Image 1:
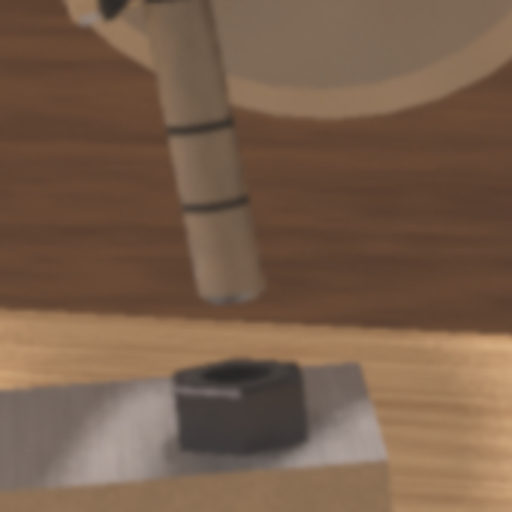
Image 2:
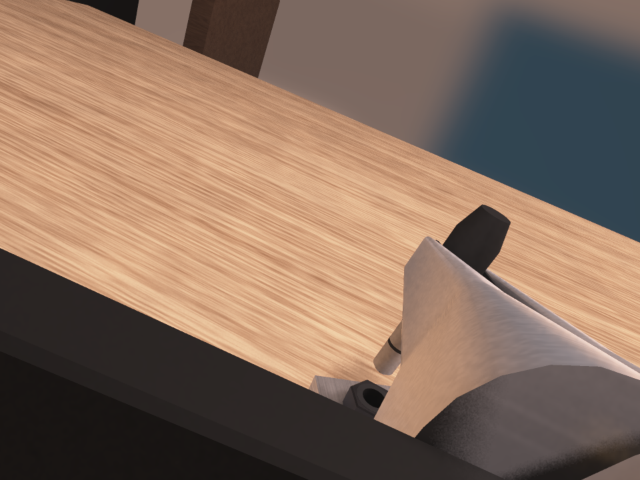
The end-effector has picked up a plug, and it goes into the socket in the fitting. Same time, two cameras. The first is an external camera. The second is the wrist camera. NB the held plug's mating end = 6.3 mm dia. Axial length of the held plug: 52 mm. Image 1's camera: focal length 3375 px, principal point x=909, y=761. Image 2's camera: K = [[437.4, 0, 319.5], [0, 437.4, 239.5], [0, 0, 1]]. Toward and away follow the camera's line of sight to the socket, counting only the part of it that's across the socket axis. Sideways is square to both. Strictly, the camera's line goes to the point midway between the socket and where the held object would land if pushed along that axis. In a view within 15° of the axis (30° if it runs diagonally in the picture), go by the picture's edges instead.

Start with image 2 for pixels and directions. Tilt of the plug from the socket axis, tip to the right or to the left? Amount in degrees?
Left, 6 degrees

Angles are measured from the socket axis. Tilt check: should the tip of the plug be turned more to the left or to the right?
right

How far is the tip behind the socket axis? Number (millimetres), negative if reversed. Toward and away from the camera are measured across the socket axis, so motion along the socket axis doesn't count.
2.2

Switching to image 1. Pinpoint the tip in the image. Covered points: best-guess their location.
x=234, y=299

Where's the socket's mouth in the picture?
x=237, y=374

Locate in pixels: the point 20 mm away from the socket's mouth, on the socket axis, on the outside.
x=217, y=173

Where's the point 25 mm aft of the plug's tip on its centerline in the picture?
x=184, y=40

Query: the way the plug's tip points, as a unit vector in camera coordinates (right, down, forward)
[0.13, 0.94, 0.32]

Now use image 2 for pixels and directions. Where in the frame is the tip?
x=381, y=368

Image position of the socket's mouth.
x=374, y=398

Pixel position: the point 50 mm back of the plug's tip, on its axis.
x=490, y=221

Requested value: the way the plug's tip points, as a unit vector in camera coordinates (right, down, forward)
[-0.44, 0.79, 0.43]

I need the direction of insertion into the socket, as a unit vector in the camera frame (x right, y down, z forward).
[-0.34, 0.85, 0.40]

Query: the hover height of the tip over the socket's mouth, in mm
8.3 mm

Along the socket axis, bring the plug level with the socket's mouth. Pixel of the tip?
x=370, y=389

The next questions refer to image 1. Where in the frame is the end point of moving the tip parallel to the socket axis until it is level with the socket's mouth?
x=242, y=381
